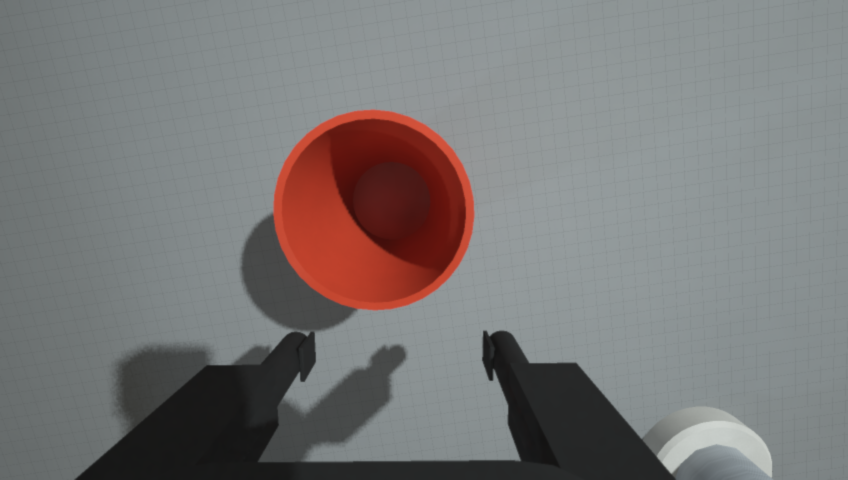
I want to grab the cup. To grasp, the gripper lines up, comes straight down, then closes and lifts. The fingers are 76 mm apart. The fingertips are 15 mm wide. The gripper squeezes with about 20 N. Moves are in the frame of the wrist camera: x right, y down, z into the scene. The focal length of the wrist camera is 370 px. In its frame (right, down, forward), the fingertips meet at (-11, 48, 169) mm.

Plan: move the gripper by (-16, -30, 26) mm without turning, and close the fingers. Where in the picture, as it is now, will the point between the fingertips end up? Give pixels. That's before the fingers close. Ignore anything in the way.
(372, 275)

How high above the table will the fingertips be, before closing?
66 mm

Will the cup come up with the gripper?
No.

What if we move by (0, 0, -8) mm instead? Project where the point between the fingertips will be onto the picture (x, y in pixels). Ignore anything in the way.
(398, 350)

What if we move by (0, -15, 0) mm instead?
(399, 313)

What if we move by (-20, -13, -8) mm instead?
(352, 321)

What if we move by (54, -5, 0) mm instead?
(517, 334)

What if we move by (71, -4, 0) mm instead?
(555, 336)

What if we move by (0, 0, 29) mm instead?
(402, 330)

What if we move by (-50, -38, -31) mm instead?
(261, 267)
